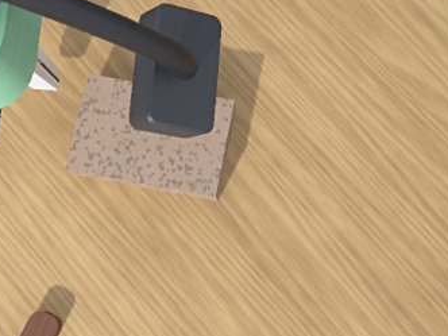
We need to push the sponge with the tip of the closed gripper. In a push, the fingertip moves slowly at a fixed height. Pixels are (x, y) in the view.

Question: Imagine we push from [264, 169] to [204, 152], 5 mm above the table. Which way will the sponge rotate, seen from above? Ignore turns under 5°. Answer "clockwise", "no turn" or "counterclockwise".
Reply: no turn
